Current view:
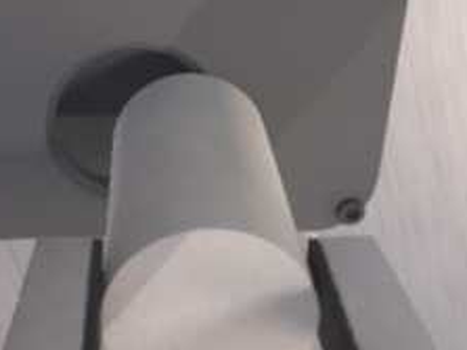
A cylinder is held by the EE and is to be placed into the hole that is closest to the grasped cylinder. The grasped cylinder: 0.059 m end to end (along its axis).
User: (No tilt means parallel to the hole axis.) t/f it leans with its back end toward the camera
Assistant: true
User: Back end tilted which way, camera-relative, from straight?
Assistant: Toward the camera.
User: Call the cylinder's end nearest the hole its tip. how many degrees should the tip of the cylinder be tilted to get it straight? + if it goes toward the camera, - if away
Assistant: +2°
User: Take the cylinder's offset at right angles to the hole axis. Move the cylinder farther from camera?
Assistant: No
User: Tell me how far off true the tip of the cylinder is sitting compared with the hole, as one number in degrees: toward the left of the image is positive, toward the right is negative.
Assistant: -5°
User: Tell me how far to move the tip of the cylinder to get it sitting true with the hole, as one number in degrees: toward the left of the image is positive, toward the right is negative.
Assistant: 5°
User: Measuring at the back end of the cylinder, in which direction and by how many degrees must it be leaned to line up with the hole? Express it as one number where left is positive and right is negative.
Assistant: -5°
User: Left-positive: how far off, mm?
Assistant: -10.1 mm
